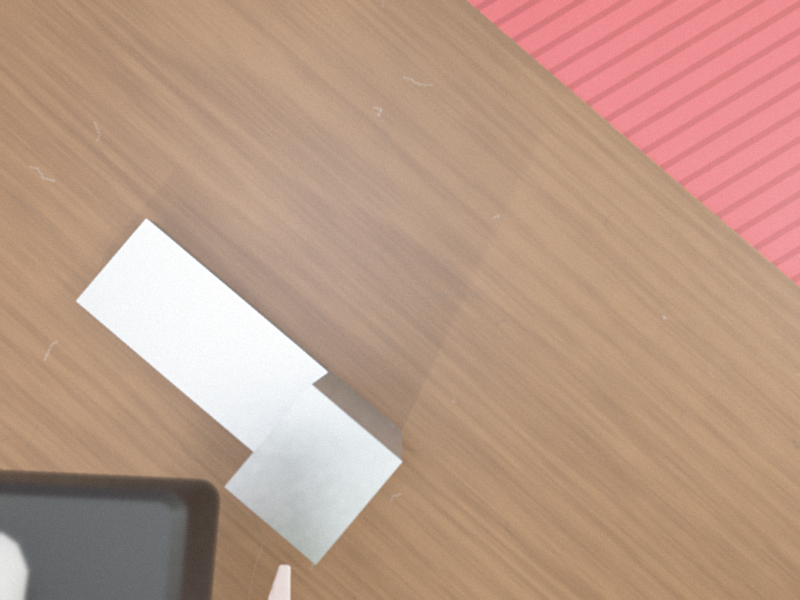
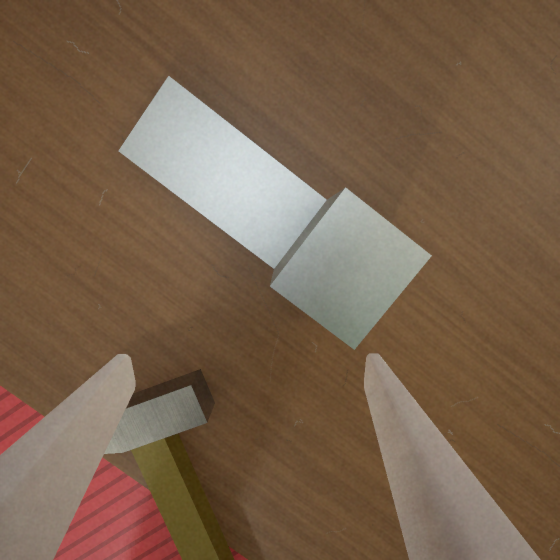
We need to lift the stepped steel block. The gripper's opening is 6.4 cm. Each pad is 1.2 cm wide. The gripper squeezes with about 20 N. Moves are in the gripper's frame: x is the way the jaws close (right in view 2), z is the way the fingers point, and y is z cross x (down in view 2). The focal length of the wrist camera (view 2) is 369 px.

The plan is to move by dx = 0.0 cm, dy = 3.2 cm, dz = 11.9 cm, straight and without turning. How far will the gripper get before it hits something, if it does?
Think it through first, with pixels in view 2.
Path of the gripper's tip: (248, 370) to (268, 292)
Height above the table: 12.0 cm to -0.3 cm
After 4.5 cm, a finger hits the stepped steel block at (344, 337).
Answer: About 4.5 cm

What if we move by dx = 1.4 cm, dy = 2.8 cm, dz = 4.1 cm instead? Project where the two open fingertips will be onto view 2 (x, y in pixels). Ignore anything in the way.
(215, 365) and (372, 364)

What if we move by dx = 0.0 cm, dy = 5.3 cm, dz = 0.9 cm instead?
(167, 478) and (347, 478)
